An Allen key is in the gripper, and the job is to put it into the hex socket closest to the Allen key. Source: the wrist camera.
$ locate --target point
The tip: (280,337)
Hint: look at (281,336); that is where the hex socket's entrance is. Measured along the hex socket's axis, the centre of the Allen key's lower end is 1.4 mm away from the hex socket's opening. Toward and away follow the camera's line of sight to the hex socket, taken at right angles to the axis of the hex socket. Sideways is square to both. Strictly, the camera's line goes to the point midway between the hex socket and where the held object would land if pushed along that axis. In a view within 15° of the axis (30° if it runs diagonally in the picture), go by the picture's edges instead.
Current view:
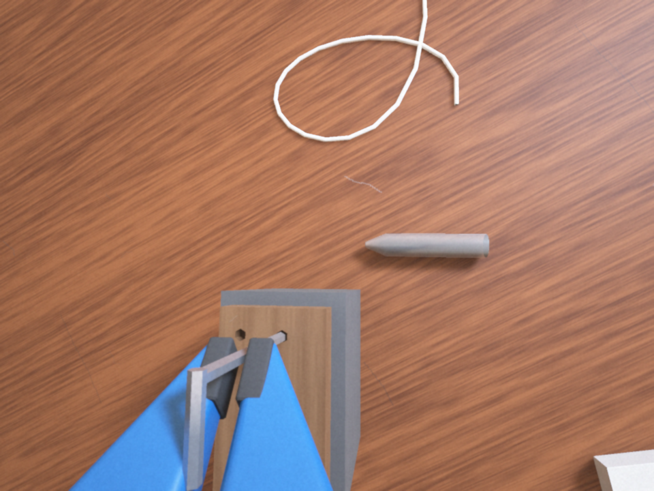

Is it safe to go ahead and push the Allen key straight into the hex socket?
Yes. It's lined up and straight, so slide it straight in.
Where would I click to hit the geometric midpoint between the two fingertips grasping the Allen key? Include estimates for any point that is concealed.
(245,348)
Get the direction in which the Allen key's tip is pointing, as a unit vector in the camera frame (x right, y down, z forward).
[0.17, 0.10, 0.98]
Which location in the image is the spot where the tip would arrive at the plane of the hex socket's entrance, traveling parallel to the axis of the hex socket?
(281,336)
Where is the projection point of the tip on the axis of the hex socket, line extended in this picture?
(280,337)
